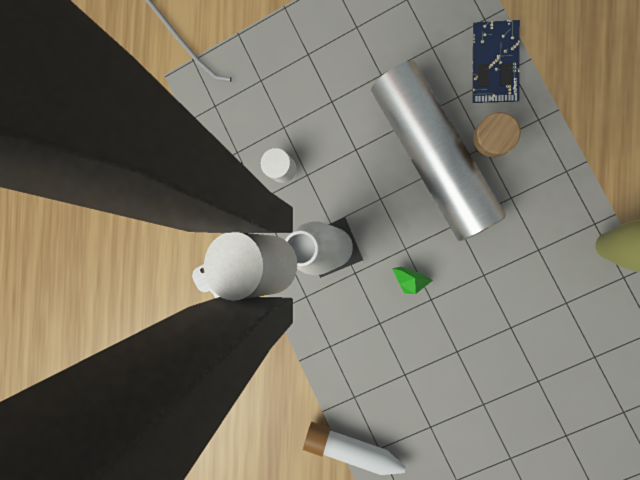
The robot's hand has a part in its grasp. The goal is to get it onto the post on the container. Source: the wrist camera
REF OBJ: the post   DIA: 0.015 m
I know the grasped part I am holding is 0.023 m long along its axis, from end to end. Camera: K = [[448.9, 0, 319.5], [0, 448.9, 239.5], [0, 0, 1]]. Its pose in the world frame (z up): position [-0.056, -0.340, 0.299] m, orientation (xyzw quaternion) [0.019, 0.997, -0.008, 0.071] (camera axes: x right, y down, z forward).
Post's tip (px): (300, 248)
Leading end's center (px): (271, 264)
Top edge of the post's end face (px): (300, 230)
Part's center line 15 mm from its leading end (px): (247, 265)
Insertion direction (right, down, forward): [0.14, 0.01, 0.99]
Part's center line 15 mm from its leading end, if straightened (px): (258, 266)
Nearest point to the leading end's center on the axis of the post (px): (277, 249)
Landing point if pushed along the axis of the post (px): (295, 260)
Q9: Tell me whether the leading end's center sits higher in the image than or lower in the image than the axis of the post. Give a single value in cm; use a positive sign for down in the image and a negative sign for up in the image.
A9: 0.49
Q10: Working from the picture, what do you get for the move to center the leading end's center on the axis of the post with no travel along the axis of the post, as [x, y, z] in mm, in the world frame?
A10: [-2.2, -4.8, 0.0]
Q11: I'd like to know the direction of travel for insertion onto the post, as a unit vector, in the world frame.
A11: [0.00, 0.00, -1.00]
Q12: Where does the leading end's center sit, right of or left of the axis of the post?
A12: Left
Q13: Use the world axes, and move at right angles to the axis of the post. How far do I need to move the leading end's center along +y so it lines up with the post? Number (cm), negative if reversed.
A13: -0.48
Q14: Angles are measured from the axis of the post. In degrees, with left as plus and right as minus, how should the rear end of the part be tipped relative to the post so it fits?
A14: -13°
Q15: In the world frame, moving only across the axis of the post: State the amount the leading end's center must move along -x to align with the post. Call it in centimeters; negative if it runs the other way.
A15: 0.22
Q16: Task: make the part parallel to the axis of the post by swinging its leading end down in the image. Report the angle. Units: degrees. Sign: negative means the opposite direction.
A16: -1
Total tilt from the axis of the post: 13 deg
